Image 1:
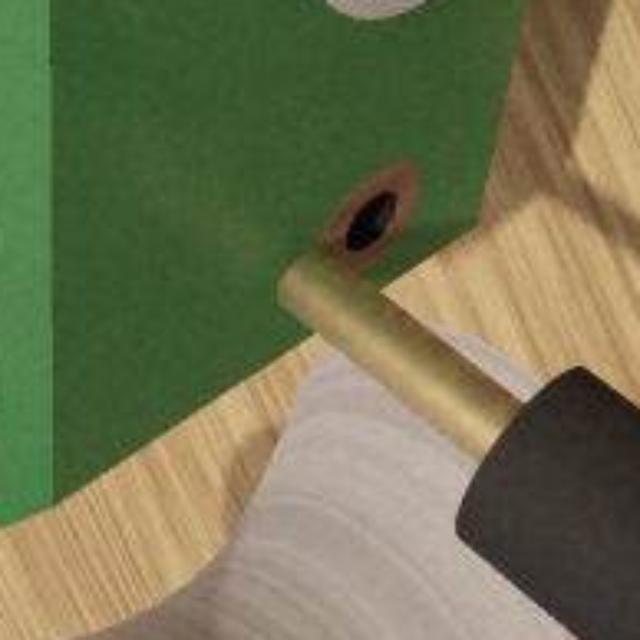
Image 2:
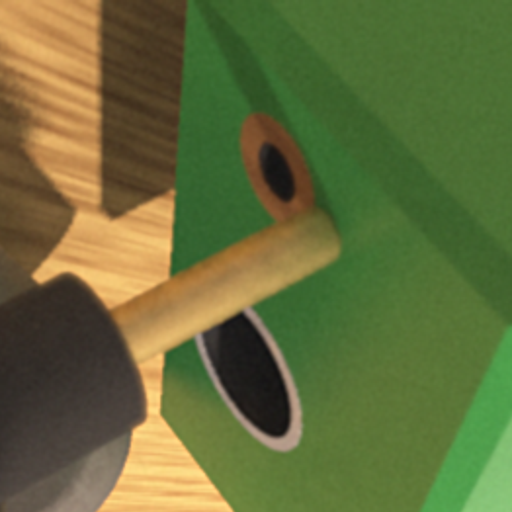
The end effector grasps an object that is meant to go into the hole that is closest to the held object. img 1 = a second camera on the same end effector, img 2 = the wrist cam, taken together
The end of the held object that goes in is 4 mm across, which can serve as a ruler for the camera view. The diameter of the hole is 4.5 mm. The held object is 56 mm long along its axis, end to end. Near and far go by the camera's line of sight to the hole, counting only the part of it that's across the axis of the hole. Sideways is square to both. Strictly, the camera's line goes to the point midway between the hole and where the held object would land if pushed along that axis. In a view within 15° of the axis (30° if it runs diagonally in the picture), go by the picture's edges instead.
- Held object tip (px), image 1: (297, 271)
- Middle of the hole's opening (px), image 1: (371, 221)
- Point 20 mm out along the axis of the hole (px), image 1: (618, 406)
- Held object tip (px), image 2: (327, 229)
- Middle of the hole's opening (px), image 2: (277, 172)
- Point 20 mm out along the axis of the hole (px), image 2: (28, 299)
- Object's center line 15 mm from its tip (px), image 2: (140, 328)
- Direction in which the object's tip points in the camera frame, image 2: [0.85, -0.48, 0.23]
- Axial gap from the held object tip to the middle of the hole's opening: 0 mm
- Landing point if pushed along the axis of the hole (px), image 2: (329, 228)
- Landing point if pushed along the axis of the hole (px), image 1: (295, 269)
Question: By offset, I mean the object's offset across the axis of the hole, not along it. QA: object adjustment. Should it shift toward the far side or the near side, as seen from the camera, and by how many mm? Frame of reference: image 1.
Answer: Far side, 3 mm
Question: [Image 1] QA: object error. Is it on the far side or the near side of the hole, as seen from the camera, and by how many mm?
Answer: Near side, 3 mm
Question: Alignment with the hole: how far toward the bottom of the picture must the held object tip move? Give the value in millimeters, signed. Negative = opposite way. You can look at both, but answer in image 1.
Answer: -5
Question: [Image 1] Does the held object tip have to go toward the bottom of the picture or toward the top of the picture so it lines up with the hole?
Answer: Up
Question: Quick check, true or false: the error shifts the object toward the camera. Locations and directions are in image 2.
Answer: True
